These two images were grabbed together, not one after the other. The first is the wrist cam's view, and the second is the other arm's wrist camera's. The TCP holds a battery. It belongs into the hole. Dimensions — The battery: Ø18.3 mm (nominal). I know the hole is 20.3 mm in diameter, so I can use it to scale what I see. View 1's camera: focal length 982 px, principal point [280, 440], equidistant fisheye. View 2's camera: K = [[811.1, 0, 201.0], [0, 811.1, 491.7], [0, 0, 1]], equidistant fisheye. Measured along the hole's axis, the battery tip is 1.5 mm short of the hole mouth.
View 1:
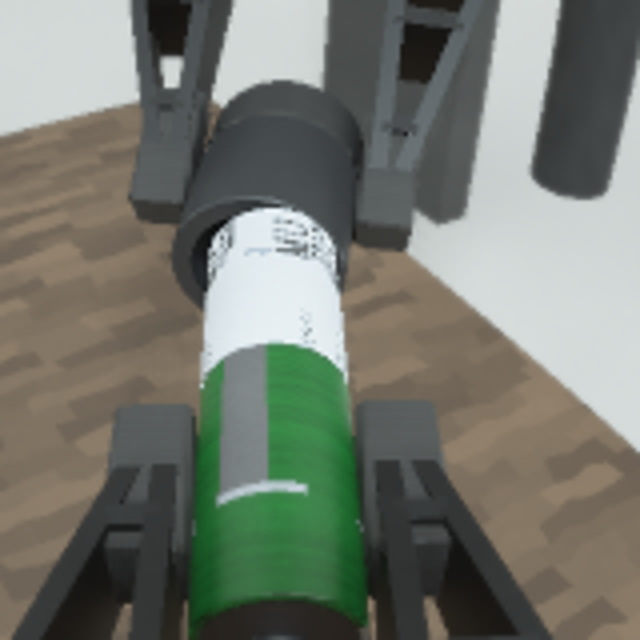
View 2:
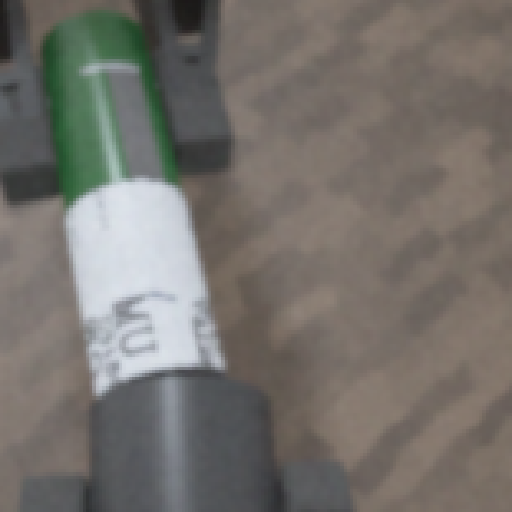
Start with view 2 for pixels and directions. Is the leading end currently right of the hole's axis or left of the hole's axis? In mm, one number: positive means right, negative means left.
-2

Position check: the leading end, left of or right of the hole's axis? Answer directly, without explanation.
left

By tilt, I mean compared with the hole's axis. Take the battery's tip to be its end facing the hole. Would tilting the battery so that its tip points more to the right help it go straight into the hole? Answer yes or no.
no

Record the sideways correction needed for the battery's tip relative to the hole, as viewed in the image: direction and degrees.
Left, 9°

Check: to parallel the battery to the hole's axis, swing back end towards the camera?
no

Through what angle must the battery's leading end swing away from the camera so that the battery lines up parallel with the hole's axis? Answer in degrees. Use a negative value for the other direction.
-5

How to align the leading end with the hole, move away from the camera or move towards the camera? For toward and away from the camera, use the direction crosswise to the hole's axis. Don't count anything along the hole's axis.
away

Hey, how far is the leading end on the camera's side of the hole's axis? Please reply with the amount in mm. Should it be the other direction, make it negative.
+4
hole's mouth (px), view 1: [257, 269]
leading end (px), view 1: [272, 259]
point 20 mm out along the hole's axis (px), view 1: [233, 364]
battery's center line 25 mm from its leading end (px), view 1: [274, 375]
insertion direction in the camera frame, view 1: [0.14, -0.76, 0.63]
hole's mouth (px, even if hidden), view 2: [180, 408]
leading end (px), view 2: [162, 390]
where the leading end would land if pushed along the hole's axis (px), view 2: [162, 401]
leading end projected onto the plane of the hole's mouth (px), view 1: [273, 253]

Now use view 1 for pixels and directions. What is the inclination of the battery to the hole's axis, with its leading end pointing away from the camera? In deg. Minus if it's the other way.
+6

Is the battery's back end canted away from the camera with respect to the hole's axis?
no

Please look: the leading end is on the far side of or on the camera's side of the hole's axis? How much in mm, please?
4 mm to the camera's side

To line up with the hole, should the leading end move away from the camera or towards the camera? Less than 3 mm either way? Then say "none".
away
